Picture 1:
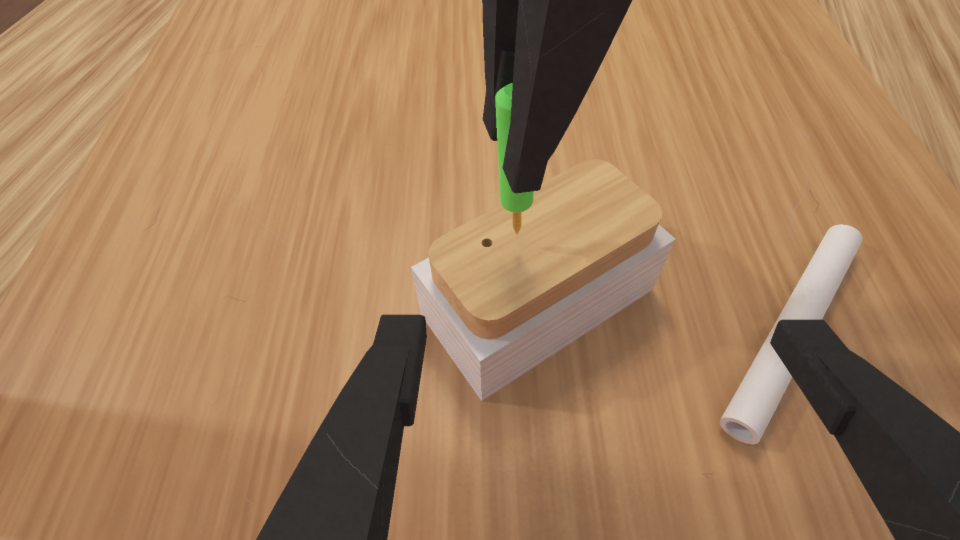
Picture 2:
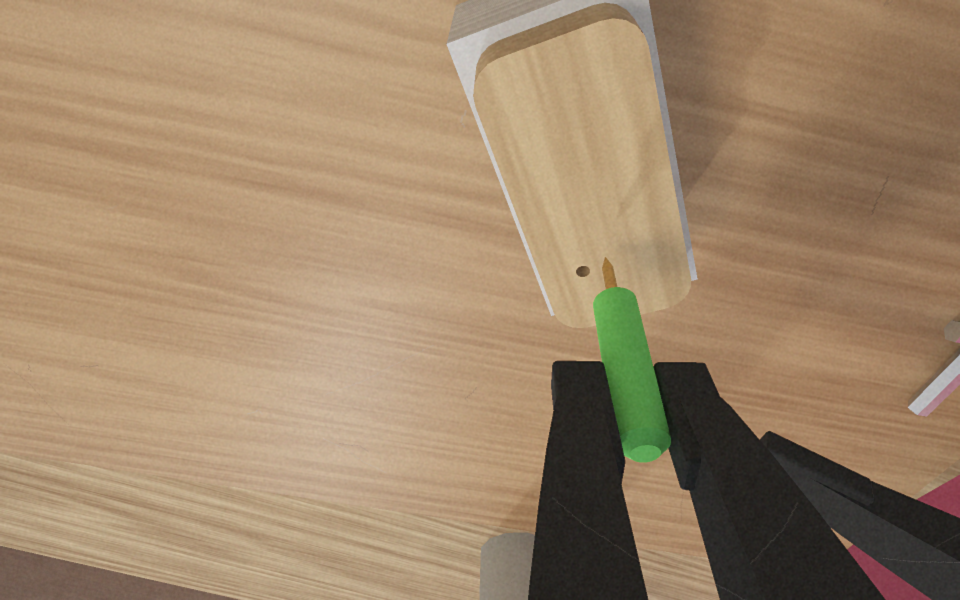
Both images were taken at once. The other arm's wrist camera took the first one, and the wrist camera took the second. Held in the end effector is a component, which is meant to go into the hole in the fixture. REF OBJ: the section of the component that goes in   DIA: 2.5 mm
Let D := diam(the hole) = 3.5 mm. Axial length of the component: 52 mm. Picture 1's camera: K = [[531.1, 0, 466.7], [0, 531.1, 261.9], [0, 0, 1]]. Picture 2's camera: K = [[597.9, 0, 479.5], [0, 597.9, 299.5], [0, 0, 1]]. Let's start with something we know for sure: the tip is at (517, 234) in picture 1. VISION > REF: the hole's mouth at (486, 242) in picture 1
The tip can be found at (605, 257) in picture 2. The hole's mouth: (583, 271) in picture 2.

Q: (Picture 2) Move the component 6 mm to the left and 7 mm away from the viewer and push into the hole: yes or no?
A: No. Swing the component's rear end 3° toward the viewer, pivoting on its tip. Then make that move, and slide it straight in.

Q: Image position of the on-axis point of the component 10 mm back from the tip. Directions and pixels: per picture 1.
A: (516, 212)

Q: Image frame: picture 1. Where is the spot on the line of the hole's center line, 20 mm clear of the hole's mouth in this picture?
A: (486, 199)

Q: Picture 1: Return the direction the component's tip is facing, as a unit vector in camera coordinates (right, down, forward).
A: [0.08, 0.57, 0.82]

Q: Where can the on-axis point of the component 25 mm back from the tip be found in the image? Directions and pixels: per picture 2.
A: (621, 336)

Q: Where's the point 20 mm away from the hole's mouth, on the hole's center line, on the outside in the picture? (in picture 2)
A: (592, 326)

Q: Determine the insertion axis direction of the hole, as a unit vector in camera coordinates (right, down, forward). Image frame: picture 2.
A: [0.03, -0.64, 0.77]

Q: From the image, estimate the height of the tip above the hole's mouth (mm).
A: 6

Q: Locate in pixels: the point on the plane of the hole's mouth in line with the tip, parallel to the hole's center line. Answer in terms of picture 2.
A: (602, 243)

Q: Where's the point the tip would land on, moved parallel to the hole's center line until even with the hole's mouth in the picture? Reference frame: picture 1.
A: (516, 246)
